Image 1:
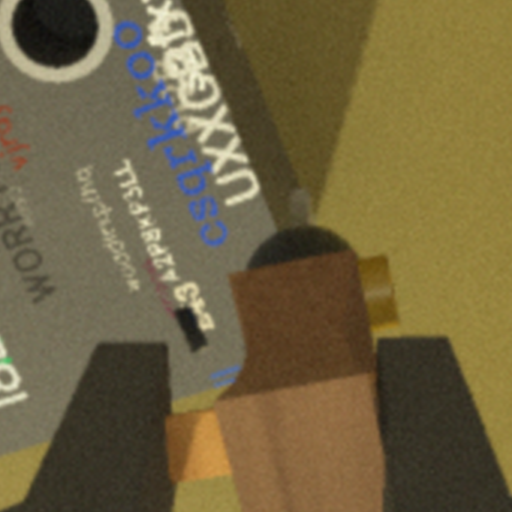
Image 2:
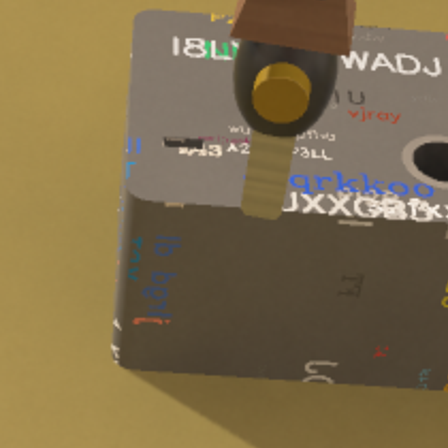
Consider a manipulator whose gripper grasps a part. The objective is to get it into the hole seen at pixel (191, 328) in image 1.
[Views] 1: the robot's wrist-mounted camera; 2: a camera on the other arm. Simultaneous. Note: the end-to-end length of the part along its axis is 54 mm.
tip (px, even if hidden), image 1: (304, 208)
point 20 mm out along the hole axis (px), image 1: (178, 413)
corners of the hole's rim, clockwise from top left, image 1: (172, 310), (190, 304), (209, 347), (191, 352)
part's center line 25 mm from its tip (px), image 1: (306, 305)
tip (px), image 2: (260, 214)
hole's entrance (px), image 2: (184, 142)
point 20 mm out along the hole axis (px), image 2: (197, 28)
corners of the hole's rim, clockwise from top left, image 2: (164, 136), (203, 139), (204, 148), (164, 145)
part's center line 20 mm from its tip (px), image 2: (280, 96)
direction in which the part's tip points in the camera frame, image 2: [-0.08, 0.70, 0.71]
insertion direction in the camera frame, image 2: [-0.08, 0.70, 0.71]
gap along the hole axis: 2.6 mm
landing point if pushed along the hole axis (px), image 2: (257, 228)
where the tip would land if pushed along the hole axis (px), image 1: (304, 200)

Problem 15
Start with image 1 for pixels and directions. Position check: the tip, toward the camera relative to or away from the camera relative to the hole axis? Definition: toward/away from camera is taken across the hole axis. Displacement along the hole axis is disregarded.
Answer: toward

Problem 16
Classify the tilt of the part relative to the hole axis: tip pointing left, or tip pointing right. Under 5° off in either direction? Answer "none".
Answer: none

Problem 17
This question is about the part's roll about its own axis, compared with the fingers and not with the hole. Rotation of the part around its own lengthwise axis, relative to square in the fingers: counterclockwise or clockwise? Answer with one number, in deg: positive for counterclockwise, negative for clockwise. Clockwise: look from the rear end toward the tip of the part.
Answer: 11

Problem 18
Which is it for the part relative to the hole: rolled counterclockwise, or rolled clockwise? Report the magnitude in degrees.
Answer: 8° clockwise

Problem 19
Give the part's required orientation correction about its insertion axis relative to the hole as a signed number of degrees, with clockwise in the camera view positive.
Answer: -8°
